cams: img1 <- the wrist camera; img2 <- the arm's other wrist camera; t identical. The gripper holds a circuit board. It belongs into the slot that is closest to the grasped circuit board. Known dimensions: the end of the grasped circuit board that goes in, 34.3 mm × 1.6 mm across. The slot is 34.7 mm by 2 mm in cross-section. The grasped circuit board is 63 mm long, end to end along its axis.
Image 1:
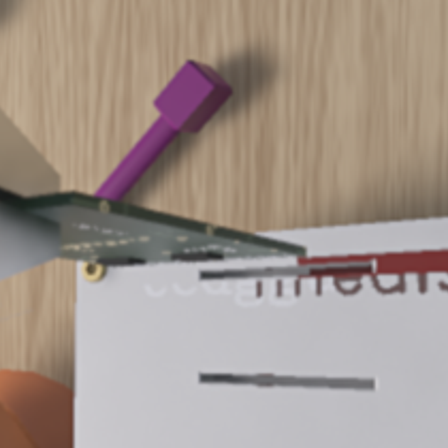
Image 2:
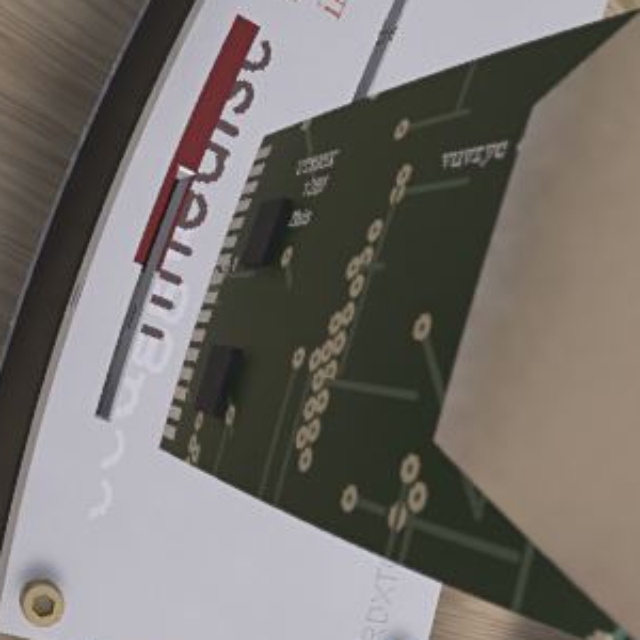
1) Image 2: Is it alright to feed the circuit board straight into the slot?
Yes. It's lined up and straight, so guide it straight in.
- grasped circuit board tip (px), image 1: [207, 257]
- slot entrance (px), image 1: [280, 271]
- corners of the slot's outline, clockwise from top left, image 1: [200, 270], [373, 261], [373, 272], [200, 279]
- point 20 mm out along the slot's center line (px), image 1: [233, 262]
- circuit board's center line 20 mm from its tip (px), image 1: [145, 246]
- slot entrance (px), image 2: [141, 291]
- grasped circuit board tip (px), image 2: [213, 289]
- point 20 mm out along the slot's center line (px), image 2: [184, 289]
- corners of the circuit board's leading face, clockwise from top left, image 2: [263, 136], [275, 142], [172, 452], [158, 447]
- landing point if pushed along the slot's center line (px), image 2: [142, 291]
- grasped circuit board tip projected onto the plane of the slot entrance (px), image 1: [280, 271]
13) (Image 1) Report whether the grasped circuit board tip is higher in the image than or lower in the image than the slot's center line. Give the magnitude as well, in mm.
0.1 mm lower
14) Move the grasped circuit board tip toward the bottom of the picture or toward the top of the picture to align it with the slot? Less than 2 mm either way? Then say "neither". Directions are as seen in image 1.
neither
